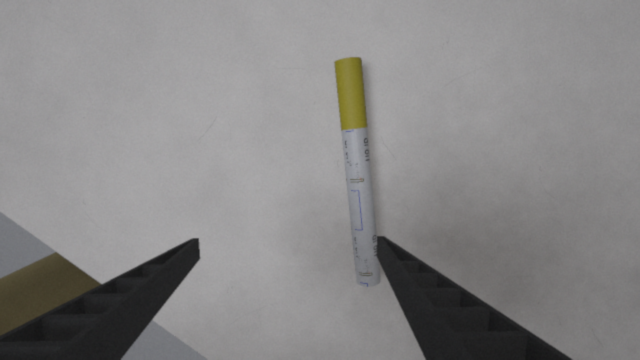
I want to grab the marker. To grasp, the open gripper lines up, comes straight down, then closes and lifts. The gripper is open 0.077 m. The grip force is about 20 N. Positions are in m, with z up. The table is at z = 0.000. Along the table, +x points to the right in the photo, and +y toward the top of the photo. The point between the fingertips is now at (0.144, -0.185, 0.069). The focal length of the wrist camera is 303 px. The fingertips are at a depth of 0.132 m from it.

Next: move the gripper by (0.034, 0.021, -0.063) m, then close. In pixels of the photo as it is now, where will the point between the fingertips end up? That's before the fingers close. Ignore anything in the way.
(349, 177)

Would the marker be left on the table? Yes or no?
No

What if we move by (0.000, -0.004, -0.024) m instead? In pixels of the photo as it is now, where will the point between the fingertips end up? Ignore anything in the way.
(292, 237)
